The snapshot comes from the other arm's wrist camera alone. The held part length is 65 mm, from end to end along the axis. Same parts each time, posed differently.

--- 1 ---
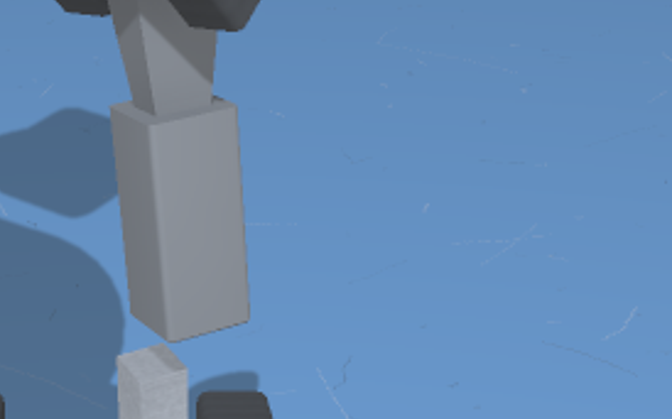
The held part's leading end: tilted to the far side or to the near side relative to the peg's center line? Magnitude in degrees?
Near side, 10°

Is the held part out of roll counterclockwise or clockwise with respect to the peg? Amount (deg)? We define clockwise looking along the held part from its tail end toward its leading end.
0°

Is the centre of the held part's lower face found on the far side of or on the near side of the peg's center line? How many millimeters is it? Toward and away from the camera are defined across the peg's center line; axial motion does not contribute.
Near side, 0.5 mm

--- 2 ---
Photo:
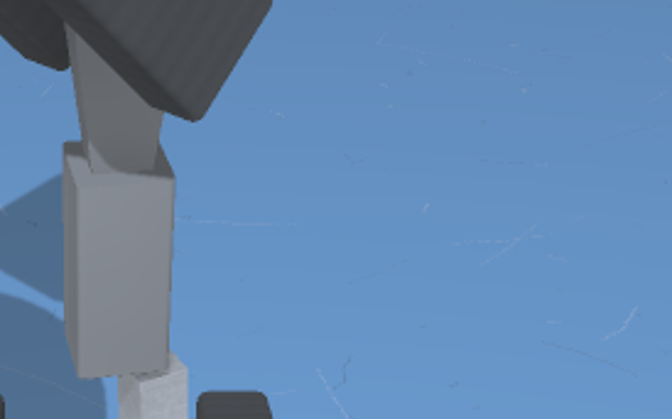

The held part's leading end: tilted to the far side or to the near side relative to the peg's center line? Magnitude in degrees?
Far side, 1°

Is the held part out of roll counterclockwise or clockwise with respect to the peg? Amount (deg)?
Clockwise, 15°

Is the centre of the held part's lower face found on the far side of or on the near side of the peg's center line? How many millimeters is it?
Far side, 0.4 mm

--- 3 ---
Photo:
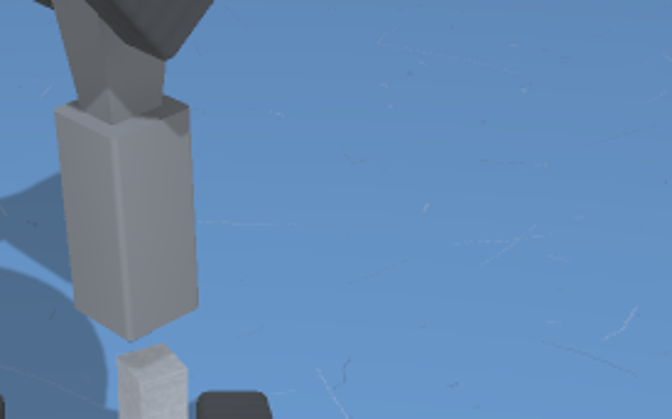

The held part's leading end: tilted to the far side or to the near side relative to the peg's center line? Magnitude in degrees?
0°

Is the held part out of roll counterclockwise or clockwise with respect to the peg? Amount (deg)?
Counterclockwise, 13°

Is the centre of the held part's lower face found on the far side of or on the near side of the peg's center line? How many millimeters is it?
Far side, 0.4 mm

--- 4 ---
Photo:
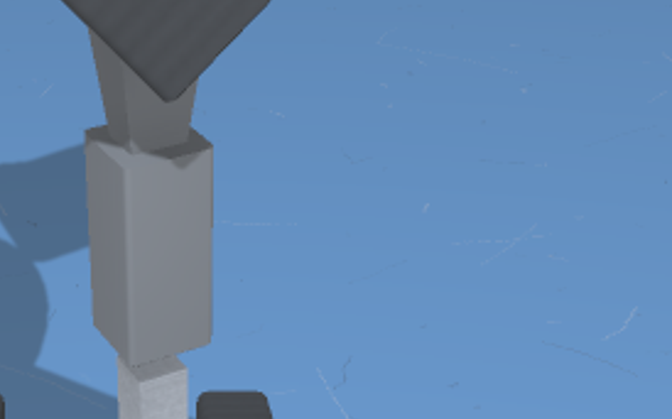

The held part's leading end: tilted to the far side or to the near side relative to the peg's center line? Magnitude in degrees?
0°

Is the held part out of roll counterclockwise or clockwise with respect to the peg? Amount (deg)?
0°

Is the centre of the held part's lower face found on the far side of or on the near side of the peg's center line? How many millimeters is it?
Near side, 0.1 mm

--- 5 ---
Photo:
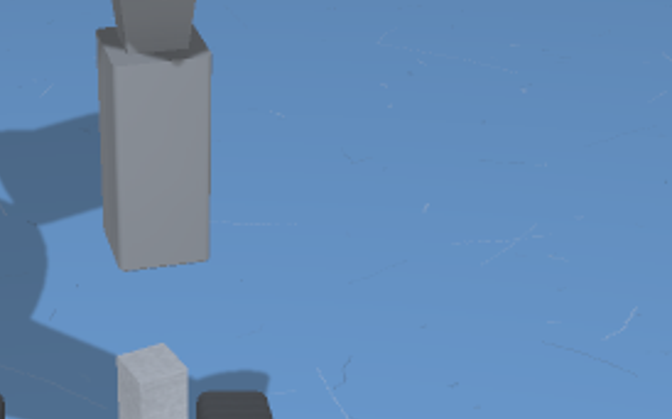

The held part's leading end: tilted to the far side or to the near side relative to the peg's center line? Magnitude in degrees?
0°

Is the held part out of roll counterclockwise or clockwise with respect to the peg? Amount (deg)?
Clockwise, 15°

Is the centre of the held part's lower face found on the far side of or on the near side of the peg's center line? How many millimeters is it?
Far side, 6.5 mm

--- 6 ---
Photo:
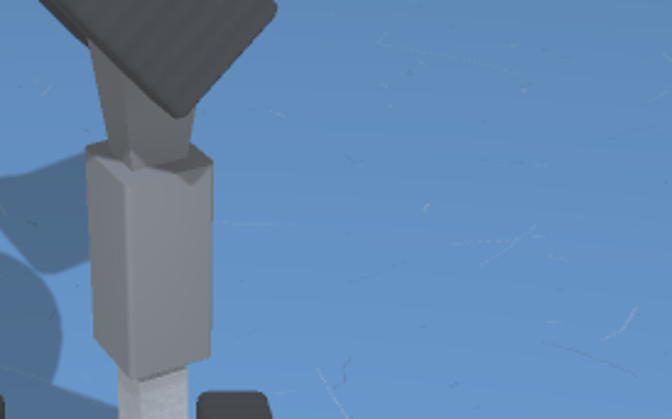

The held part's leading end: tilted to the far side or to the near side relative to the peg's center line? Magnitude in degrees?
0°

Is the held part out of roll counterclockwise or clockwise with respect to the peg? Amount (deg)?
0°

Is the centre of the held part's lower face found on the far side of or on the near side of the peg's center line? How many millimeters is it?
0.0 mm

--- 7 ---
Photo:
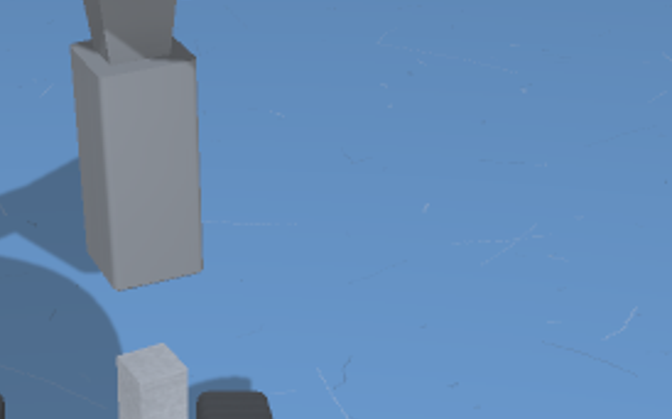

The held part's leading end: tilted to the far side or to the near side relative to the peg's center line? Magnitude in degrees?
Near side, 2°

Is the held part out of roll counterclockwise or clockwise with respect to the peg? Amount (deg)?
Clockwise, 7°

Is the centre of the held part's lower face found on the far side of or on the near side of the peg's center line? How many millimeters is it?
Far side, 1.2 mm

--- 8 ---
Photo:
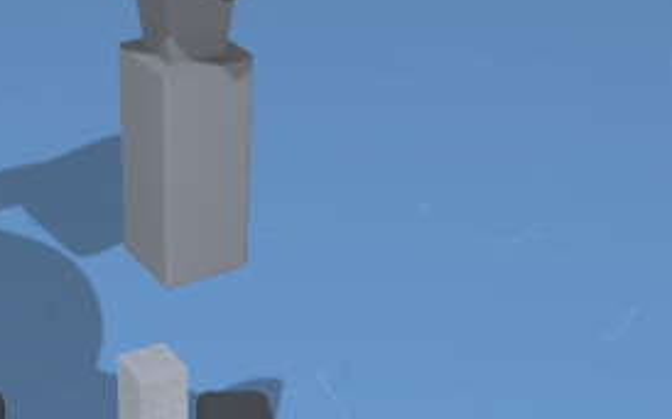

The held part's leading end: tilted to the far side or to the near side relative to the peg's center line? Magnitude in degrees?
0°

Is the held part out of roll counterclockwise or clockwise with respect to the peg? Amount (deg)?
Counterclockwise, 2°

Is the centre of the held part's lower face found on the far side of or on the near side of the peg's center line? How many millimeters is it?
Far side, 2.4 mm
